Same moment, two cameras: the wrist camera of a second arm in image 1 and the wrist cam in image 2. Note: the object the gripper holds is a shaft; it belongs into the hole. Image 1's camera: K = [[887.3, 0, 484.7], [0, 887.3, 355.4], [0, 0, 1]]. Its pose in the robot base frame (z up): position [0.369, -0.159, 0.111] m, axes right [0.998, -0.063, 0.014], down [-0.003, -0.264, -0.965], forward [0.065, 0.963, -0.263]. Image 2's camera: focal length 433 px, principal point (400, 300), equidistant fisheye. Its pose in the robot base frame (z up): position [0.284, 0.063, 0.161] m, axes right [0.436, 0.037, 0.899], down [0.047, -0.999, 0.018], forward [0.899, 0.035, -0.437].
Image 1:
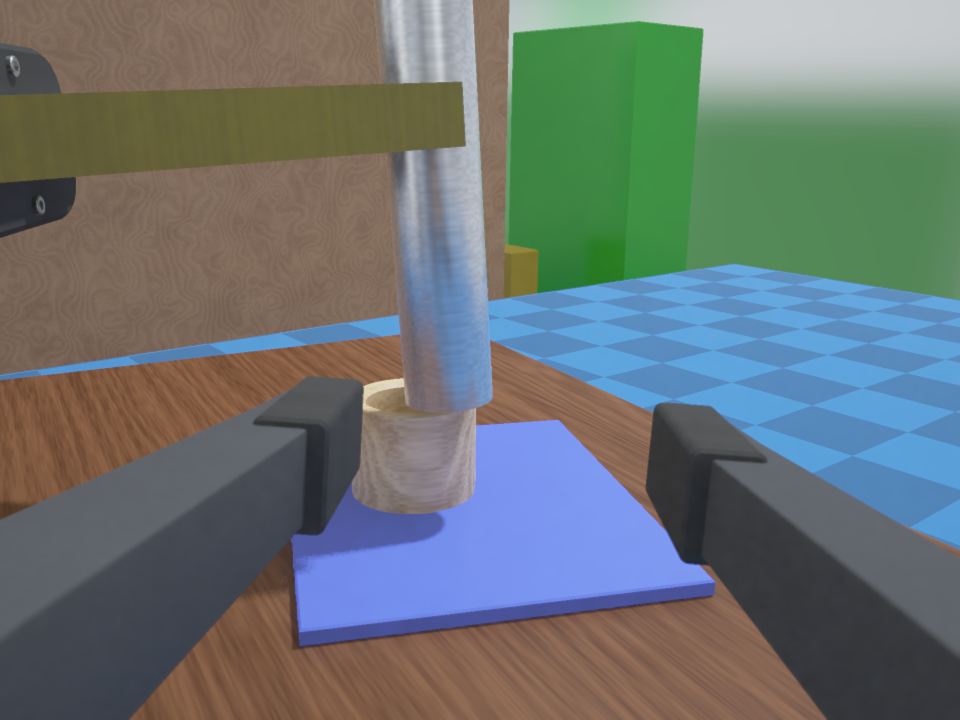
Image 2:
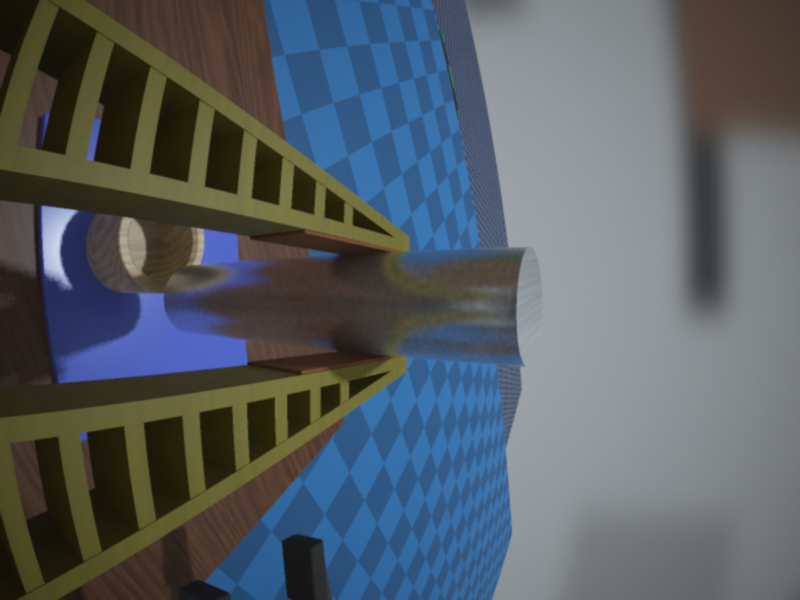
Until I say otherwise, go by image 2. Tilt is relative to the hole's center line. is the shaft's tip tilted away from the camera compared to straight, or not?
yes
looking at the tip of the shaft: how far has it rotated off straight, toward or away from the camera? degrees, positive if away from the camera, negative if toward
+4°
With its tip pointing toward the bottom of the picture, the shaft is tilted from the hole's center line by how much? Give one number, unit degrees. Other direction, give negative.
1
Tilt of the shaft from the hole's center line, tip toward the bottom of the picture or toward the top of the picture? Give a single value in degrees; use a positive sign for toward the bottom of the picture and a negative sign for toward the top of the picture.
1
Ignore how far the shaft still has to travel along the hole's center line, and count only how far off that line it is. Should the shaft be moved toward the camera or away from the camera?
toward the camera
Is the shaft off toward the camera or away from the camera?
away from the camera
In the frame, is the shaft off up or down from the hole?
down
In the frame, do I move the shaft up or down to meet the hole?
up
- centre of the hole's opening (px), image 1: (413, 395)
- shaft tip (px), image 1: (449, 398)
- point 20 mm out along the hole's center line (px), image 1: (412, 328)
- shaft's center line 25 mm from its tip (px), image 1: (443, 306)
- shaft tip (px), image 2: (192, 299)
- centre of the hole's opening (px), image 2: (164, 239)
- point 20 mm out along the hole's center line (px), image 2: (199, 234)
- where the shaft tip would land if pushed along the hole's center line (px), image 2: (183, 299)
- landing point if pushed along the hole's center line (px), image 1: (449, 418)
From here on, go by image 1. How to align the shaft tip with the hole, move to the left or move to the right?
left
